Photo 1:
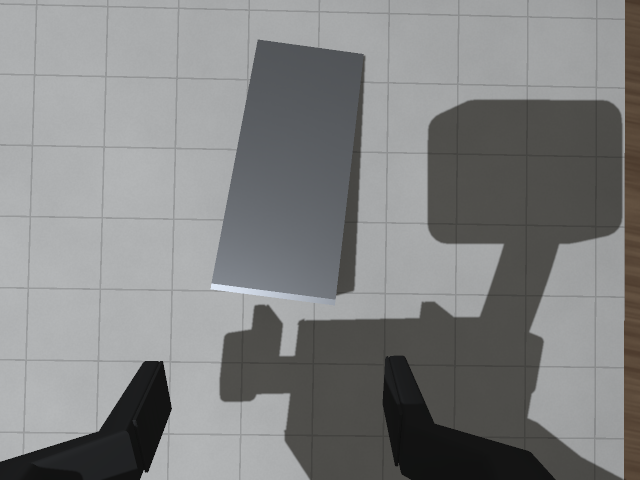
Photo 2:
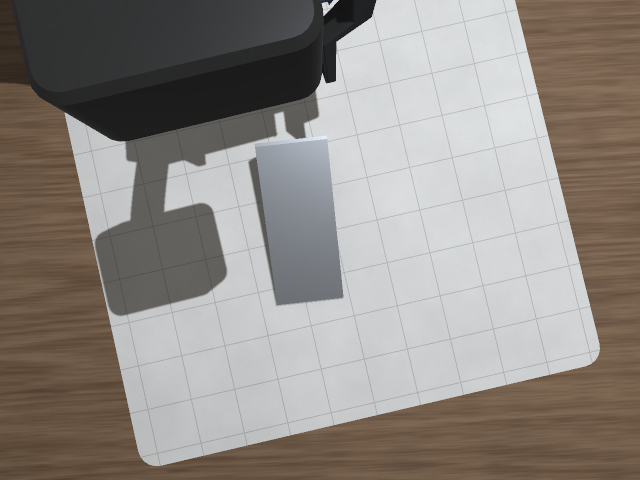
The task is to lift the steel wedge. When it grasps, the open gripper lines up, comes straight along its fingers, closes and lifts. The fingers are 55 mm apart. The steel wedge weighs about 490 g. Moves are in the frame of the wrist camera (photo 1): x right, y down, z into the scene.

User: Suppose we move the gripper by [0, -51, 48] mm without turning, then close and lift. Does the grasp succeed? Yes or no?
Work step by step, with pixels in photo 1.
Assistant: Open fingertips: [213, 201] and [365, 199]
Their height above the table: 17 mm
Way in: clear.
The fingers overlap it by 10 mm from their tips.
Width at the pads: 44 mm
Once gripped, the pads press on it about 10° from head-on.
Weight: about 490 g
Center of mass: [289, 198]
The pads can hold that.
Answer: Yes

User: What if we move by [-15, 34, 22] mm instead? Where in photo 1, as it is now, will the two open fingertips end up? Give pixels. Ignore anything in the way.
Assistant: [142, 474] and [323, 469]

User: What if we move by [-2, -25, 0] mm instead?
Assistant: [158, 285] and [374, 281]
